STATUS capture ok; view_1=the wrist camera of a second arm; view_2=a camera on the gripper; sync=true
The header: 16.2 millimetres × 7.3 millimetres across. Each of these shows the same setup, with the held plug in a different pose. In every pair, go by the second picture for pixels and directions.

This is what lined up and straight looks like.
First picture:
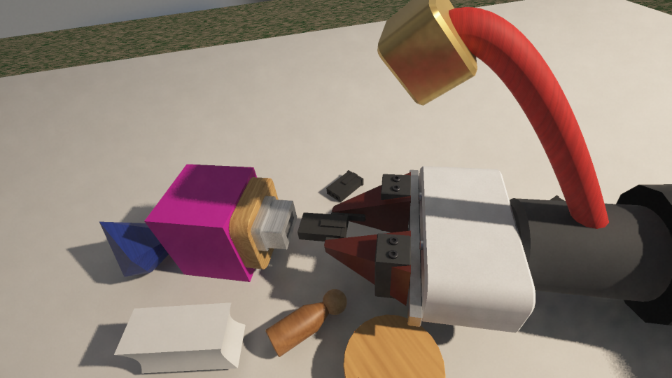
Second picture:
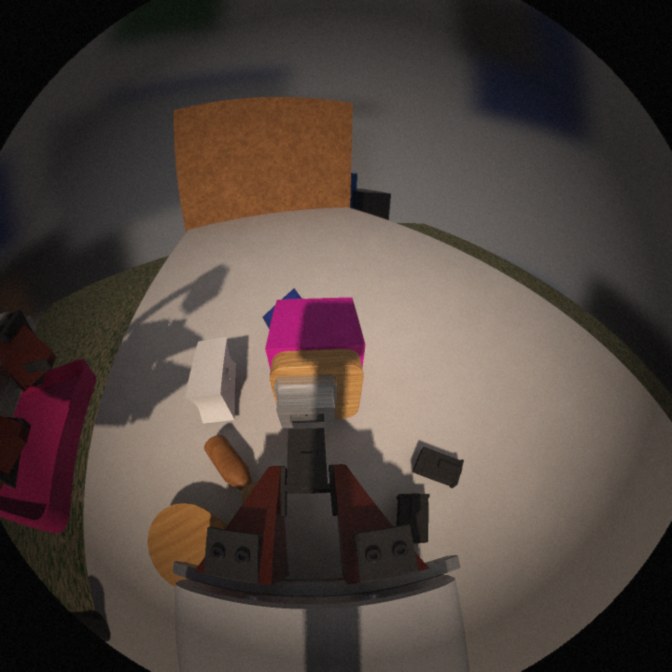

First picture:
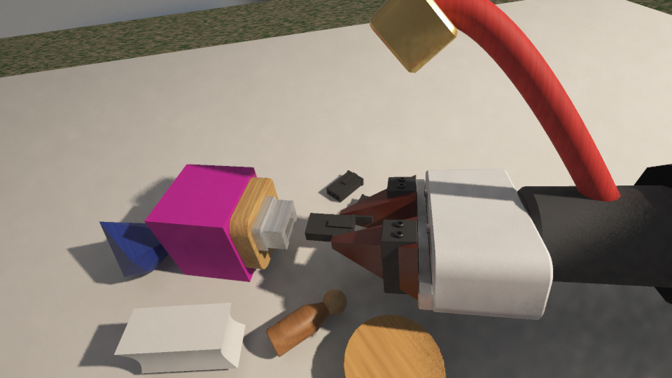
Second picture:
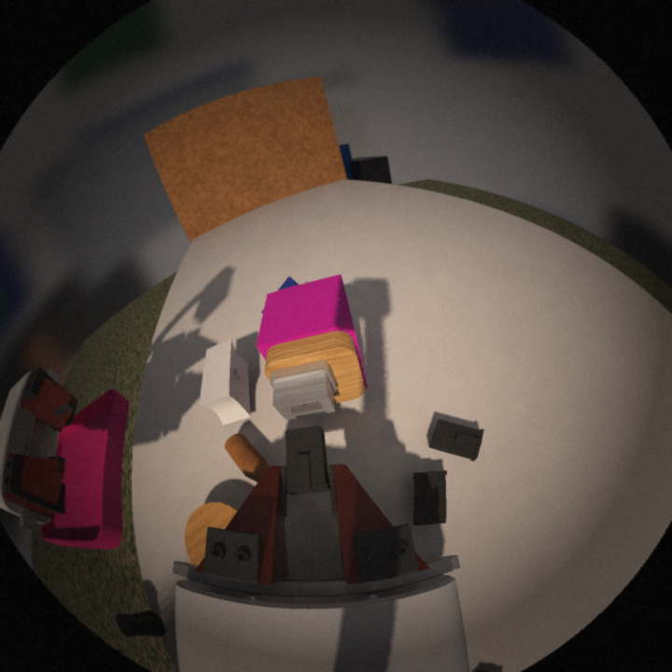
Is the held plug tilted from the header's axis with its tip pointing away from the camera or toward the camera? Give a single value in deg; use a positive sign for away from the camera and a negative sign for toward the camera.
0

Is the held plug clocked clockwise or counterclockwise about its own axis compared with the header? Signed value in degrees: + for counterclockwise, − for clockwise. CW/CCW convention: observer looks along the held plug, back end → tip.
0

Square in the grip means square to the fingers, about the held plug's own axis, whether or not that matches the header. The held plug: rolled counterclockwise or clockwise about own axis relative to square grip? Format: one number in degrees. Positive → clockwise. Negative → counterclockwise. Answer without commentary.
-14
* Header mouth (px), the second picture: (304, 408)
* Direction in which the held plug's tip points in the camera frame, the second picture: [-0.11, -0.68, 0.72]
